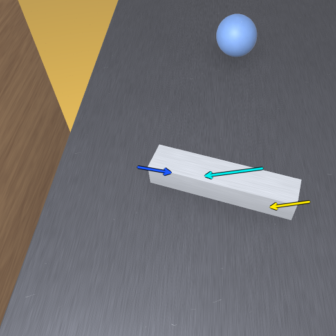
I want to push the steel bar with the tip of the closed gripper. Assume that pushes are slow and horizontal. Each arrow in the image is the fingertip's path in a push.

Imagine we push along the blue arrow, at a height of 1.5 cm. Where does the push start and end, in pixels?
From (138, 167) to (169, 172)

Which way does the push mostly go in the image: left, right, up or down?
right

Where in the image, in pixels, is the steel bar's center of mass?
(223, 181)

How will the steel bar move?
It slides along with almost no turn.
